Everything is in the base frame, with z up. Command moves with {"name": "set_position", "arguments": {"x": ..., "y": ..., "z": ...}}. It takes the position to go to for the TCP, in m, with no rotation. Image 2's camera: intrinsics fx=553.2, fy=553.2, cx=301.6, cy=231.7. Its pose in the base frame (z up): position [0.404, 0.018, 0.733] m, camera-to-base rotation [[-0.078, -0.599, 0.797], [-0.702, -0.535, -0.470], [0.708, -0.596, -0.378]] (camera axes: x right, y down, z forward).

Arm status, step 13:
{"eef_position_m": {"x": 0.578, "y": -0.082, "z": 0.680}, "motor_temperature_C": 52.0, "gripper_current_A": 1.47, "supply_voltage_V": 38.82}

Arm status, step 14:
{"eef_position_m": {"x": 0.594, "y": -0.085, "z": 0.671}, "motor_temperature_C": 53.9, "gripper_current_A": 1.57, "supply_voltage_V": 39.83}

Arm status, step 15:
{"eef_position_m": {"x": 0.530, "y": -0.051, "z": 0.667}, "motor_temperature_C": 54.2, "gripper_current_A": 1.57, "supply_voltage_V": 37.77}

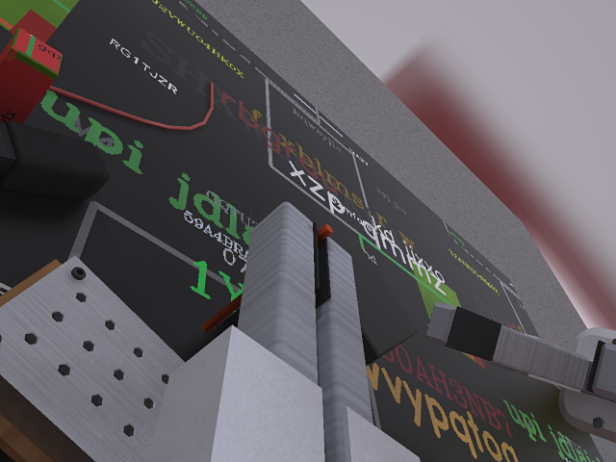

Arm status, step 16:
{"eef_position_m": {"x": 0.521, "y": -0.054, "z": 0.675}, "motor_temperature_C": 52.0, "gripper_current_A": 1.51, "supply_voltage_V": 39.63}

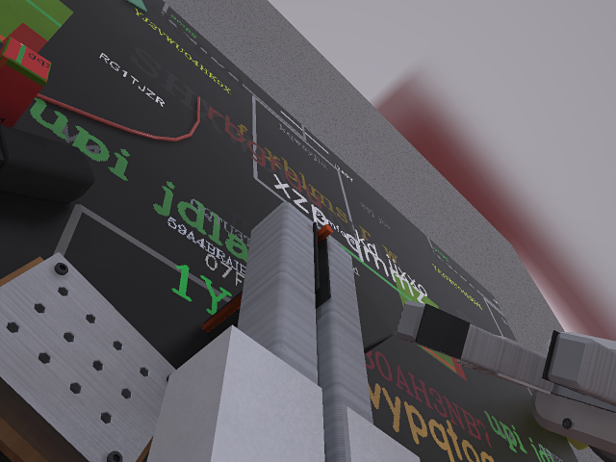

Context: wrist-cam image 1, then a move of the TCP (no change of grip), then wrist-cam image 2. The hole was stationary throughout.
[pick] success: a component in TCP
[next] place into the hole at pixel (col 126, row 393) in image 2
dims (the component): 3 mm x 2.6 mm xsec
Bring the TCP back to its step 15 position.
{"name": "set_position", "arguments": {"x": 0.530, "y": -0.051, "z": 0.667}}
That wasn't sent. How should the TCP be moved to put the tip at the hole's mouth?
{"name": "set_position", "arguments": {"x": 0.521, "y": -0.054, "z": 0.636}}
